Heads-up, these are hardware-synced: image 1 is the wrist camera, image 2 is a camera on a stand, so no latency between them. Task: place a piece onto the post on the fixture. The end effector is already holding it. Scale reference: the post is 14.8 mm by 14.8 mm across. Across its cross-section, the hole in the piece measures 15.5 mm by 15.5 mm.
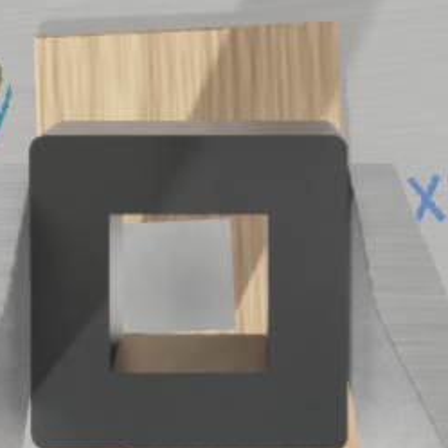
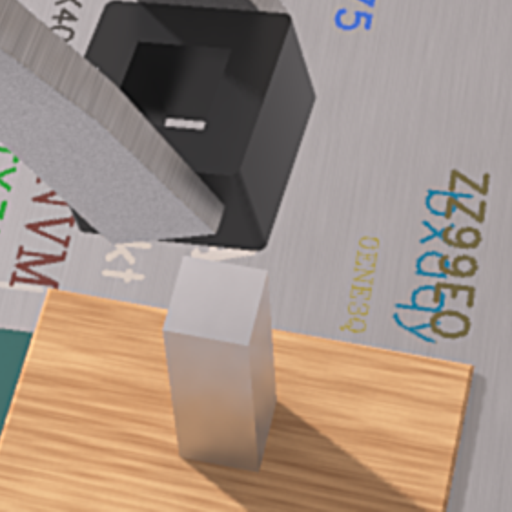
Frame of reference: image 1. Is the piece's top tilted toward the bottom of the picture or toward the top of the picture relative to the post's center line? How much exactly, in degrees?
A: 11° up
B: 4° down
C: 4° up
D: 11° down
D
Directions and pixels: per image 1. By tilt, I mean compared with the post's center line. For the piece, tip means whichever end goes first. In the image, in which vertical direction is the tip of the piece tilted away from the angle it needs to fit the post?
Up
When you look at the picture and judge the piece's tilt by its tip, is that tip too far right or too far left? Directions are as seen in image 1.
The tip is too far right.
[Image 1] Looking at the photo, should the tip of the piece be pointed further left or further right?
It should be pointed further left.
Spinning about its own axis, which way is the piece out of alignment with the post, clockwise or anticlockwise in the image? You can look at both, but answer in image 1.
It's out clockwise.
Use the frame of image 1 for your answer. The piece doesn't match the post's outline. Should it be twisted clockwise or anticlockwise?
anticlockwise
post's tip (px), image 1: (177, 276)
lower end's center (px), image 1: (194, 263)
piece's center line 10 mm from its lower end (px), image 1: (191, 278)
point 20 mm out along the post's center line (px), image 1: (176, 272)
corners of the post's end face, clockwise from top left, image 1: (120, 223), (230, 218), (235, 329), (125, 334)
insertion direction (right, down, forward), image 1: [0.00, 0.15, 0.99]
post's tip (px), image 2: (215, 300)
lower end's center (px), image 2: (198, 161)
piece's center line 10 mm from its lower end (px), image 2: (183, 121)
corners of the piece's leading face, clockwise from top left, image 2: (136, 76), (318, 92), (265, 253), (75, 232)
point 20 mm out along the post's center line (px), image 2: (209, 236)
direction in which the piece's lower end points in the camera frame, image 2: [0.22, 0.70, 0.68]
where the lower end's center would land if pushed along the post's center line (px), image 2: (213, 311)
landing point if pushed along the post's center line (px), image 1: (193, 274)
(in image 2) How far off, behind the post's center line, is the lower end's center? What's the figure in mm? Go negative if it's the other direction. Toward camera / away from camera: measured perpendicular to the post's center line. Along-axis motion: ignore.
-2
